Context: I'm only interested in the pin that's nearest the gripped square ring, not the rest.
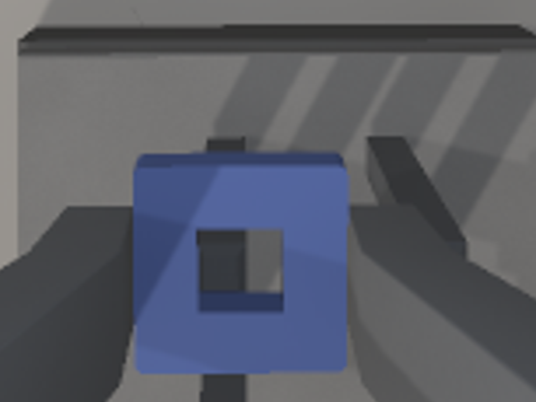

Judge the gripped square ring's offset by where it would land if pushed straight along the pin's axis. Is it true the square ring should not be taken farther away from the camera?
No
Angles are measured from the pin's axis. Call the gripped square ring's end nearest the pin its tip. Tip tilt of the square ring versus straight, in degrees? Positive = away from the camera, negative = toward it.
-4.4°
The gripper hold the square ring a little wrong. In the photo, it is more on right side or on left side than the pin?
Right side
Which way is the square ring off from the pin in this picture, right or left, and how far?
Right, 2.8 mm
